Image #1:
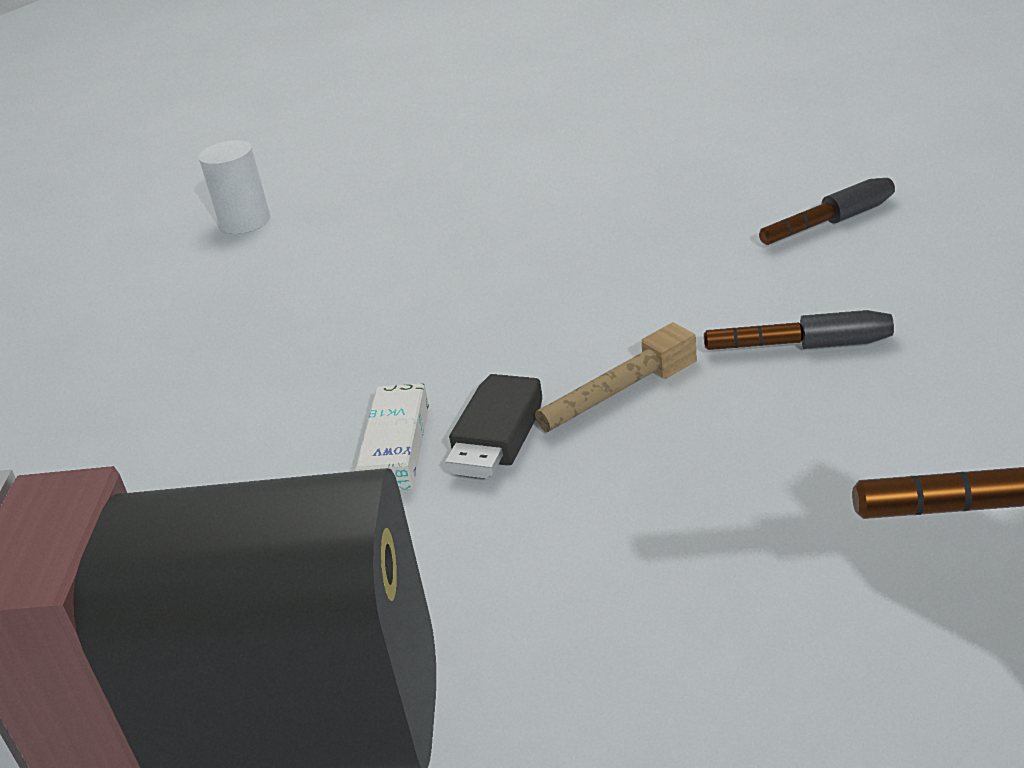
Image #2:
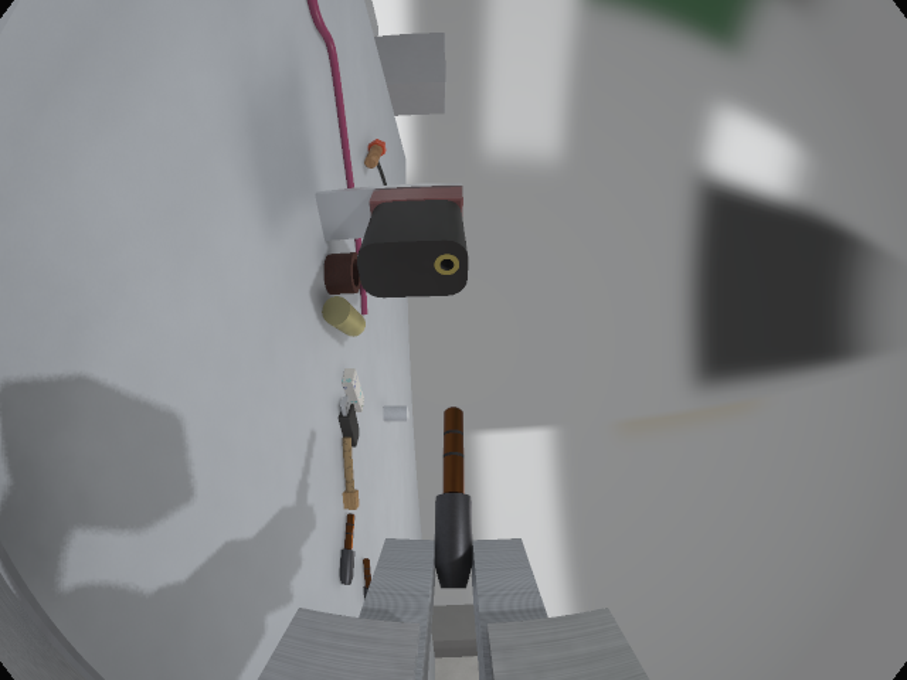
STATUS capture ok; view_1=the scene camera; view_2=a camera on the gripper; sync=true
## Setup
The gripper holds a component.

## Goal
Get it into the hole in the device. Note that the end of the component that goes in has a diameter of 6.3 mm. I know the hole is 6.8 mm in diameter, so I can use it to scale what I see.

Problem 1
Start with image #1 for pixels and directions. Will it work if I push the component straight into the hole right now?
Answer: Not yet. Tilt the component's back end 2.9° to the near side, pivoting on its tip. Move the component 3.7 mm toward the bottom of the picture and 4.1 mm to the near side. Then slide it straight in.
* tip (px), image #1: x=855, y=499
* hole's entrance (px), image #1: x=388, y=564
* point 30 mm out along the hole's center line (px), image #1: x=571, y=548
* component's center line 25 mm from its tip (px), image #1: x=1011, y=487
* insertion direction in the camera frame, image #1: [-0.99, 0.10, 0.08]
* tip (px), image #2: x=453, y=410
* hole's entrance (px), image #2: x=446, y=264
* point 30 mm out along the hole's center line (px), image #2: x=448, y=305
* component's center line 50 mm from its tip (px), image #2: x=453, y=565
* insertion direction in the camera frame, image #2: [-0.04, -0.72, 0.69]
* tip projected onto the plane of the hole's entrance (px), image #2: x=446, y=274
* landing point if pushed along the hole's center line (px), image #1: x=392, y=541
